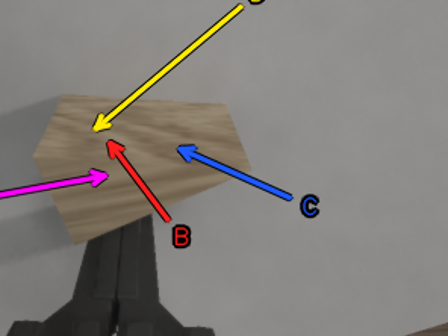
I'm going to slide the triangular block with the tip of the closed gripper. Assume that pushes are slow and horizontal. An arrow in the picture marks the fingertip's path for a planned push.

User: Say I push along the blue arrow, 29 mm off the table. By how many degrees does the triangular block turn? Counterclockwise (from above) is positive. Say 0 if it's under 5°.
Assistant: 44
